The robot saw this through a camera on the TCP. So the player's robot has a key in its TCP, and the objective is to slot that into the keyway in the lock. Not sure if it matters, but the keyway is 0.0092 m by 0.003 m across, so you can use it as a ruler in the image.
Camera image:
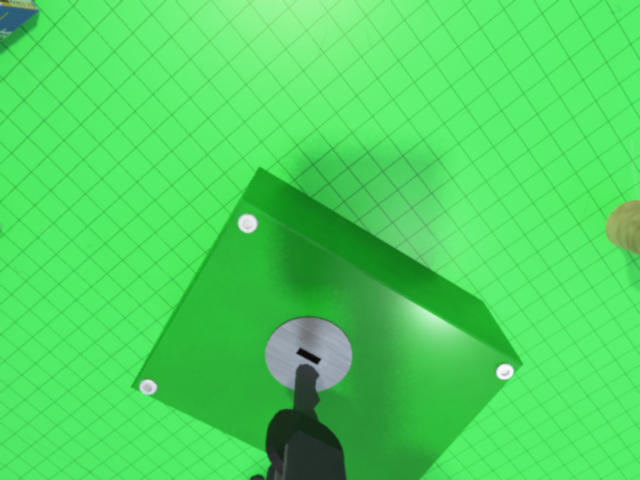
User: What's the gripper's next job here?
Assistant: It's lined up and straight, so slide it straight in.
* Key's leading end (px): x=308, y=367
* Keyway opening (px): x=308, y=356
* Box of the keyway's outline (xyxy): [295, 347, 321, 364]
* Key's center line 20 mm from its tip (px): x=307, y=405
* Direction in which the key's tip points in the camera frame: [0.00, -0.35, 0.94]
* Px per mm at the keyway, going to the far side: 2.4
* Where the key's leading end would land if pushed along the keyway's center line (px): x=308, y=356
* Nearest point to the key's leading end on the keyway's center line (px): x=308, y=367
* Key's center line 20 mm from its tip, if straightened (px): x=307, y=405
